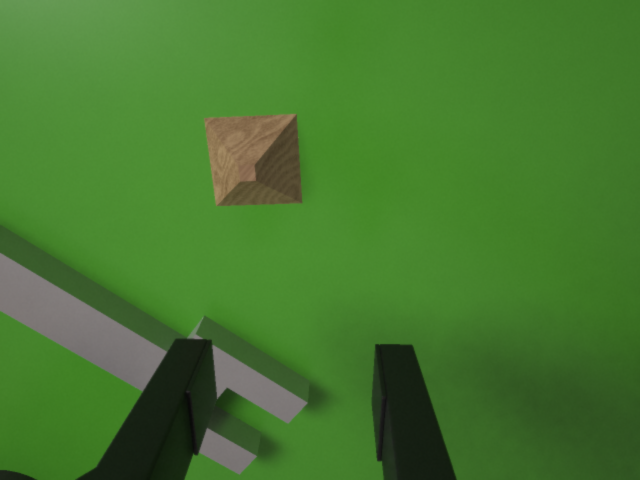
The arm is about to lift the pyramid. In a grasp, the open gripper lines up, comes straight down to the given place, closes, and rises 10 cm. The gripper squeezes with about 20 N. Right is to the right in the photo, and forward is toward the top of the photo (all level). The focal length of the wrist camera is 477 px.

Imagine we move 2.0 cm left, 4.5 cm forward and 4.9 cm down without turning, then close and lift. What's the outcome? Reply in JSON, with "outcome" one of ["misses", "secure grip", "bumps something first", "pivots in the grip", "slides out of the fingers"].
{"outcome": "slides out of the fingers"}
